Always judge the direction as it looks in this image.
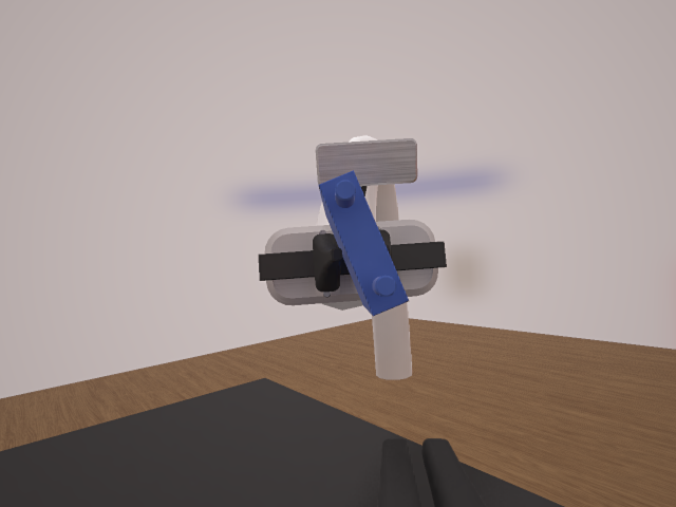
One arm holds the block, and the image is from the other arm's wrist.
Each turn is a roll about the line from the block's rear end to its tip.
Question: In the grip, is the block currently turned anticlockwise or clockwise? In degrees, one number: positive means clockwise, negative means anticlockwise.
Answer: -18
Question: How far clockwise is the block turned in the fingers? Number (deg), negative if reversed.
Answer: -18
